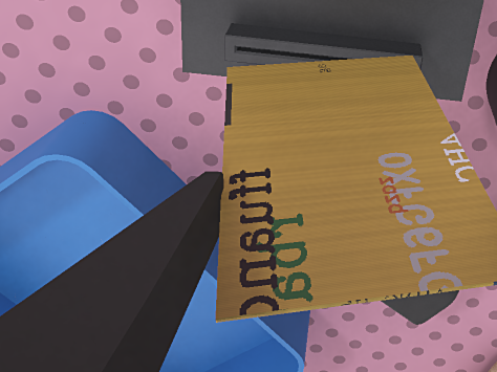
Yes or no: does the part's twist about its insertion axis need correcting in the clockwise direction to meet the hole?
Yes

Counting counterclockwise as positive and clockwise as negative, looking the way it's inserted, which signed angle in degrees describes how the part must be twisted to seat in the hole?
-6°

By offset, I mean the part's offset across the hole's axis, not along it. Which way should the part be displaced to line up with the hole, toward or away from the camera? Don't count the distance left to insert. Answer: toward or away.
away

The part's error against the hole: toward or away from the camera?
Toward

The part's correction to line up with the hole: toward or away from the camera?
Away

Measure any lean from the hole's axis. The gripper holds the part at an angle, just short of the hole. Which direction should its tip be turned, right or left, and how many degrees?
Right, 11 degrees

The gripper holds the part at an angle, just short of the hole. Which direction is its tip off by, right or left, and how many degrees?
Left, 11 degrees
